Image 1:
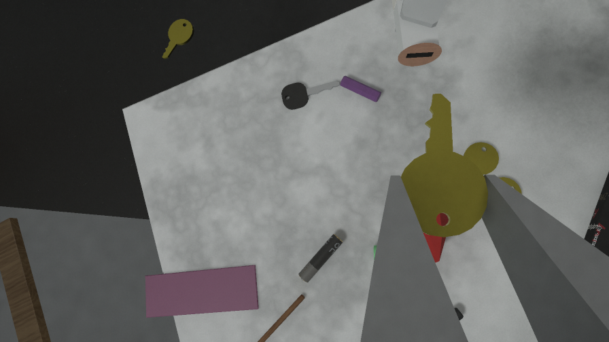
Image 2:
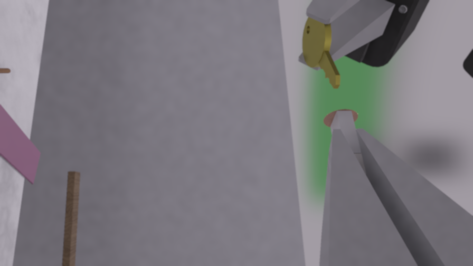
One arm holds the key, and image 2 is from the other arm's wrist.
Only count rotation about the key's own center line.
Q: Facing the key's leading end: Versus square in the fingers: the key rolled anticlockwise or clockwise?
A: Clockwise

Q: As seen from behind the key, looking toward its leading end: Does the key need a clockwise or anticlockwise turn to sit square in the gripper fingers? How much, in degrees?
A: Clockwise, 9°
